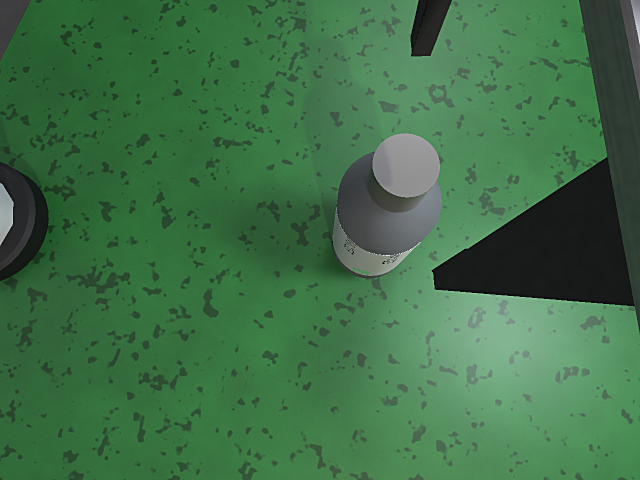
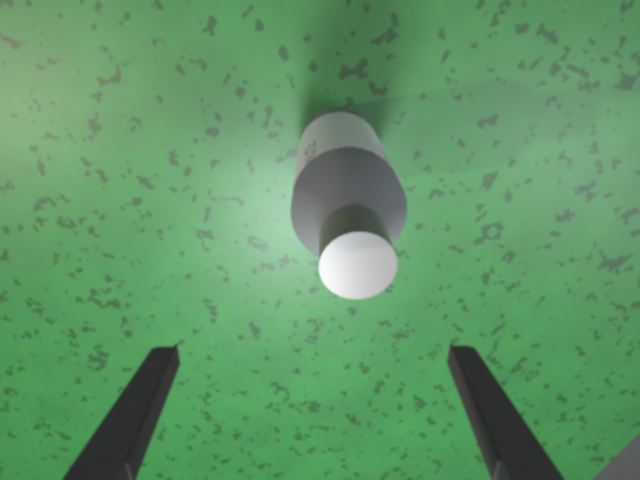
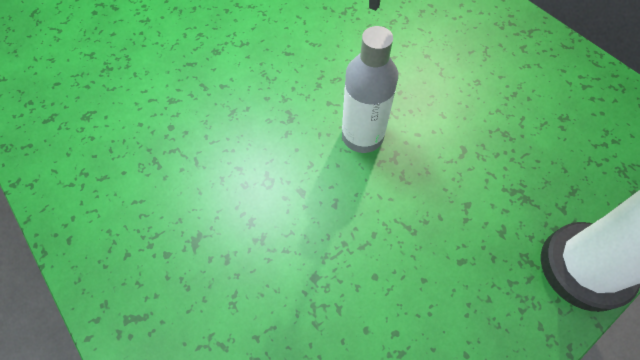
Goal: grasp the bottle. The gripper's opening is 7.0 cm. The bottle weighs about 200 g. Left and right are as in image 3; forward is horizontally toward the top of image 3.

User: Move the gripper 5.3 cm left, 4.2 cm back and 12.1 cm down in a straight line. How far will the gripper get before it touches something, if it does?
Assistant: About 8.6 cm
